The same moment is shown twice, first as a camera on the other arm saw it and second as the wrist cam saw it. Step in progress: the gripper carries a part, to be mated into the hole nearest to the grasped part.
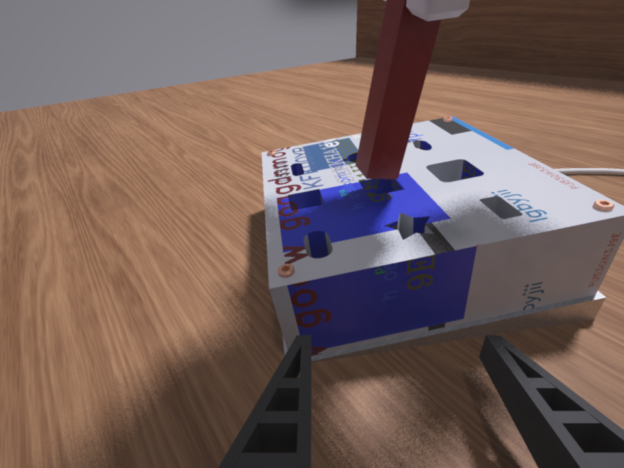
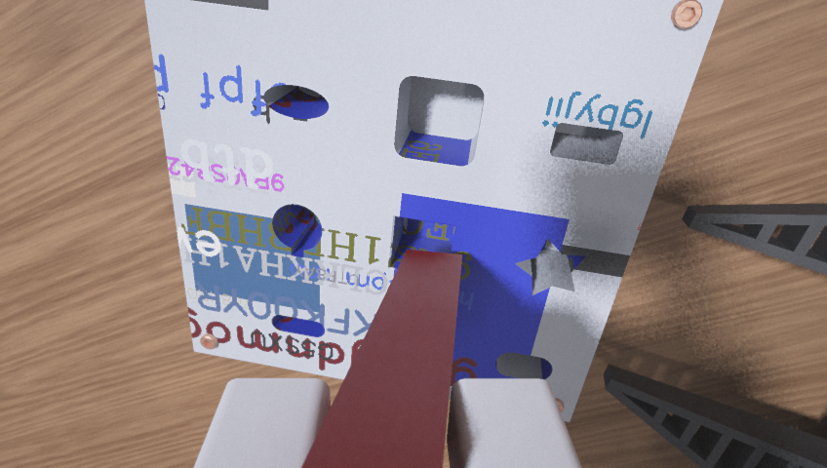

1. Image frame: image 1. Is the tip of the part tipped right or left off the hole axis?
Left
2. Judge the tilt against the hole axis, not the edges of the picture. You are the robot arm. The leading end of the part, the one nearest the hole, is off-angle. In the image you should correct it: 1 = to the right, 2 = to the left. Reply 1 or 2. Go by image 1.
1
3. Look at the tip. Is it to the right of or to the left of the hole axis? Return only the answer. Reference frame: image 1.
Left
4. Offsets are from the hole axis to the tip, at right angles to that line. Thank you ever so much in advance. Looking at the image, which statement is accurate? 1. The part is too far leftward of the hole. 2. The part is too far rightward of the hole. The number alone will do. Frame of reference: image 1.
1
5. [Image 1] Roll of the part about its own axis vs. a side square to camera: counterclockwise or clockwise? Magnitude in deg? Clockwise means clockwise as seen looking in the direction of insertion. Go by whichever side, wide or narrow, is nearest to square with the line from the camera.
Counterclockwise, 26.4 degrees
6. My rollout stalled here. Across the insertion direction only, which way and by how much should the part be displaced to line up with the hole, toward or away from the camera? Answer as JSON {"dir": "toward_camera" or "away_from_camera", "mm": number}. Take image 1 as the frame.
{"dir": "away_from_camera", "mm": 5}
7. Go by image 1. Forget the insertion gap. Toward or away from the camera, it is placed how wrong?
Too much toward the camera
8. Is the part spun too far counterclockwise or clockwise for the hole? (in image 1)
Counterclockwise
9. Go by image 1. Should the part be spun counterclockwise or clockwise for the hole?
Clockwise
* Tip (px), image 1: [376, 172]
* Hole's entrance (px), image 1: [380, 184]
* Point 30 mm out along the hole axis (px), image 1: [378, 108]
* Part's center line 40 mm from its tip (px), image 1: [403, 53]
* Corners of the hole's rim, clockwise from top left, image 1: [358, 180], [391, 174], [404, 189], [368, 196]
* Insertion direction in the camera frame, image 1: [0.14, 0.81, 0.57]
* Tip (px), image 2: [432, 278]
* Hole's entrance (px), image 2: [421, 248]
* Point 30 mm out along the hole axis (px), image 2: [400, 325]
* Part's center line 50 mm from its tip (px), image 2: [402, 394]
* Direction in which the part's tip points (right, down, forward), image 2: [0.12, -0.25, 0.96]
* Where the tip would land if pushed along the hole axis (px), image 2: [436, 260]
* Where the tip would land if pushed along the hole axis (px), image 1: [376, 190]
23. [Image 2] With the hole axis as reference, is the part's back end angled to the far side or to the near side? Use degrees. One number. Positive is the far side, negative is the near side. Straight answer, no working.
-14.5
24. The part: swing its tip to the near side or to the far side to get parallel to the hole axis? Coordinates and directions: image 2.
Near side
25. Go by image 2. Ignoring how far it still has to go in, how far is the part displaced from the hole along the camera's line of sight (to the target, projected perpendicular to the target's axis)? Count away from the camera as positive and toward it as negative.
+2 mm
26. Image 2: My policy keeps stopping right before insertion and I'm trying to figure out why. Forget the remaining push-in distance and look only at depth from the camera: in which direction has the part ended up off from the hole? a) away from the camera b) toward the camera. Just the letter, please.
a
